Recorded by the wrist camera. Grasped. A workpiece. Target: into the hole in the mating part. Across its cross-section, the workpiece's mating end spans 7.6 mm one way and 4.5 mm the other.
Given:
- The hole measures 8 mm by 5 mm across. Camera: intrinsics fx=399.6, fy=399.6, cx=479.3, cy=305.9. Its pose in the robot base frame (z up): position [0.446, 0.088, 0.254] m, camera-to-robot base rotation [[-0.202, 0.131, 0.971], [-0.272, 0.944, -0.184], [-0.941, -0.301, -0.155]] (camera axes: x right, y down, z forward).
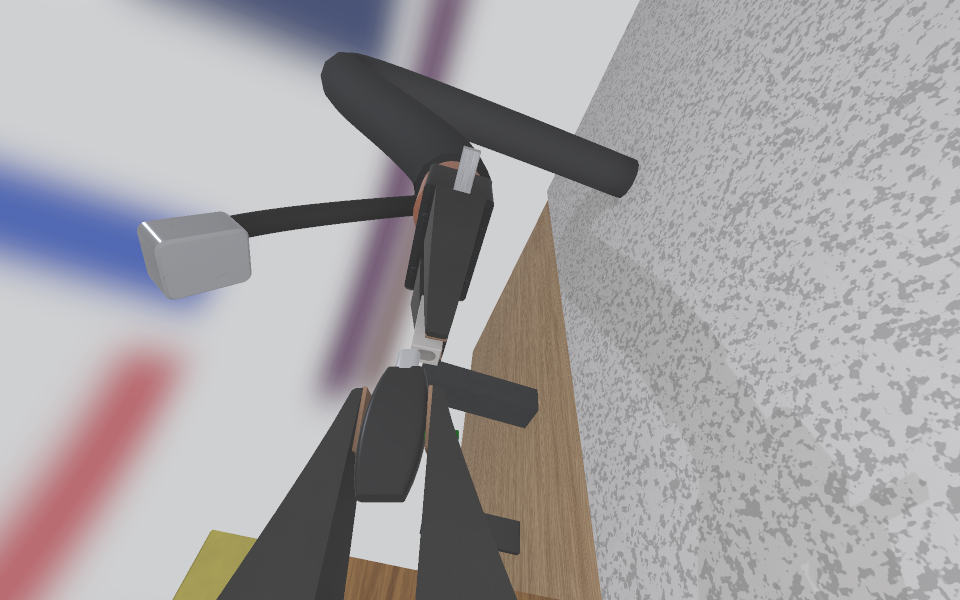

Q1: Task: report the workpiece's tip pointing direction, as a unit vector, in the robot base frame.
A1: [0.66, -0.75, 0.06]
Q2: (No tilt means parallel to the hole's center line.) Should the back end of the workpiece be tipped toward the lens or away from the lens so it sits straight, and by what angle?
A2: Toward the lens, 6°
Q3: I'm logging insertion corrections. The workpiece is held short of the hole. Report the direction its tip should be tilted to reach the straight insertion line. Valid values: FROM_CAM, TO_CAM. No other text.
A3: FROM_CAM
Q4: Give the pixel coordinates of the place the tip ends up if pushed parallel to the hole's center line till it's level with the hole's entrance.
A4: (414, 331)
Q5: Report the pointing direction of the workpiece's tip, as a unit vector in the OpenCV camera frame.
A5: [0.01, -0.64, 0.77]
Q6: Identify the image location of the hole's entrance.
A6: (424, 355)
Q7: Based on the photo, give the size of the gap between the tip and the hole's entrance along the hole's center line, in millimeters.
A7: 11.9 mm
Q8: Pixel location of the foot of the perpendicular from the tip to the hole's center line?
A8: (421, 378)
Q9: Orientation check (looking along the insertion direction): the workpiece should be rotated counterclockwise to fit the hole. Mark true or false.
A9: False
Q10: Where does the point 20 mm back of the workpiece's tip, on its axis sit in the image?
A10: (399, 401)
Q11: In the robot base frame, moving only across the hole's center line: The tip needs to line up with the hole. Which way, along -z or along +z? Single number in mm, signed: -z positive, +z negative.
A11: +6.8
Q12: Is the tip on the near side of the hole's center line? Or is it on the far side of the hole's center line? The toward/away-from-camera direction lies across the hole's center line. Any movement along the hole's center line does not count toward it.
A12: Near side
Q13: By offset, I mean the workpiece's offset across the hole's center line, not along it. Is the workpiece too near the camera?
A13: Yes
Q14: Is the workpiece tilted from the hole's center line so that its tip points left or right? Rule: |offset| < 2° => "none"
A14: none
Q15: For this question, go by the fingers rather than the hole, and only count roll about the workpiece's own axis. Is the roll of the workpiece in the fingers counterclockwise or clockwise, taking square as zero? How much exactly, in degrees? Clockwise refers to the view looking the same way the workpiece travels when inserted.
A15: 0°
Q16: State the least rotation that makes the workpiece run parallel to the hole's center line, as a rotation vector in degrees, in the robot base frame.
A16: [0, 1, 5]
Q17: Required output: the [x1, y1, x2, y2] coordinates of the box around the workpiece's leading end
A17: [398, 348, 420, 357]
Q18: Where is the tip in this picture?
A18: (409, 353)
